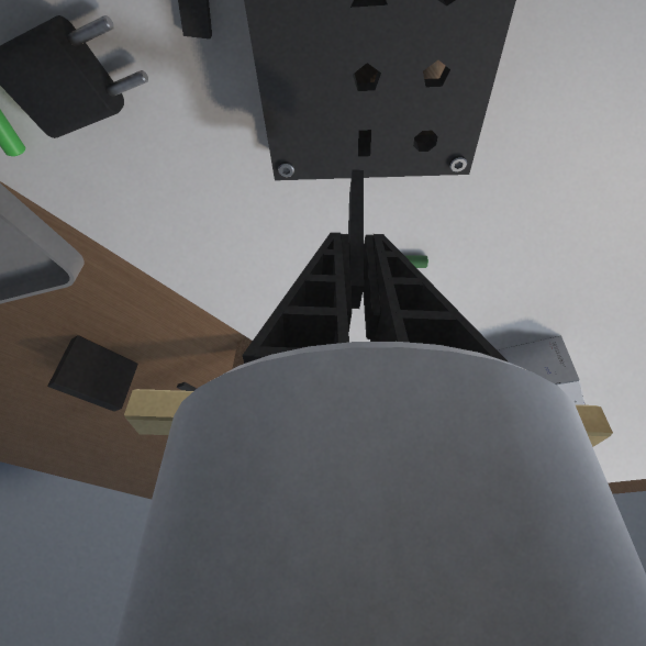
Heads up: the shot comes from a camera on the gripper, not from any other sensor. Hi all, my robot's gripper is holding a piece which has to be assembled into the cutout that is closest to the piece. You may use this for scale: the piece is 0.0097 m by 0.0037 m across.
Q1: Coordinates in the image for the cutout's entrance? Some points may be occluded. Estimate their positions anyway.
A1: (364, 143)

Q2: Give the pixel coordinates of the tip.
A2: (356, 182)

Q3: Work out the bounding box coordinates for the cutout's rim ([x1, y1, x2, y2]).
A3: [358, 129, 371, 156]

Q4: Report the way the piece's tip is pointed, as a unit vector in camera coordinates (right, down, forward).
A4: [0.08, -0.78, 0.62]

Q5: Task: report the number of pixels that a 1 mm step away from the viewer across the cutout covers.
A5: 2.5

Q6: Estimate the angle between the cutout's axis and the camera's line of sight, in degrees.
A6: 31°

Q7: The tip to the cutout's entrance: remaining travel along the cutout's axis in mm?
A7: 23.7 mm

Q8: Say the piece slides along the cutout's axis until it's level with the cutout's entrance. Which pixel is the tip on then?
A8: (354, 143)

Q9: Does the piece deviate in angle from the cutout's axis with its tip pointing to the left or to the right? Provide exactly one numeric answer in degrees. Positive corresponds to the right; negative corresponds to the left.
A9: 2

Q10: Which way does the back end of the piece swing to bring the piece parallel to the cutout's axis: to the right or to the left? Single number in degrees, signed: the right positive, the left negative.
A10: 2

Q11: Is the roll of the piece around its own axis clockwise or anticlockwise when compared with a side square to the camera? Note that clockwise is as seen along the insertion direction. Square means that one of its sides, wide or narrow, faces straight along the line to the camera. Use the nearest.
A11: Clockwise

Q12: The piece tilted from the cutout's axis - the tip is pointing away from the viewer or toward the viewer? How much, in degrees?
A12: Toward, 1°
